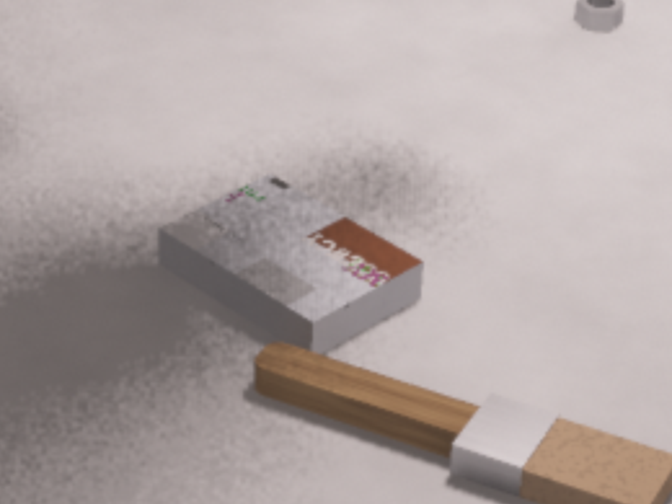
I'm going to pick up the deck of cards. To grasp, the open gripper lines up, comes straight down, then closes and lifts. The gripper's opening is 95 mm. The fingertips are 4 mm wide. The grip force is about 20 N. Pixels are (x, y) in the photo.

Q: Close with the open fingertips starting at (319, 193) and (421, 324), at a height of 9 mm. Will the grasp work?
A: No.
